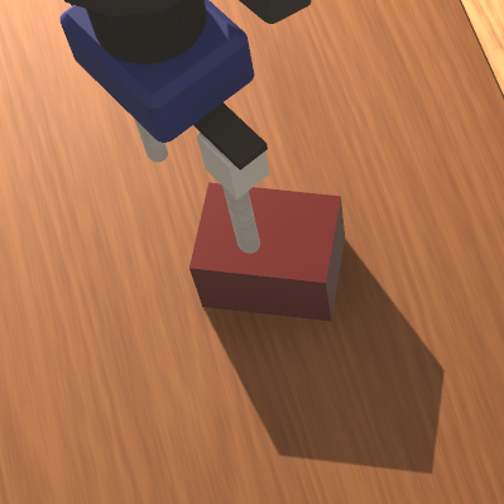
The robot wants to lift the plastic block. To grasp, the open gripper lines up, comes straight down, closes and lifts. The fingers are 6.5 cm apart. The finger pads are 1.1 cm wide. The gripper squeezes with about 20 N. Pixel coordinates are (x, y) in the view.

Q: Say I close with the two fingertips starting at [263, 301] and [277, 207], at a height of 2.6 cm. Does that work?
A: Yes
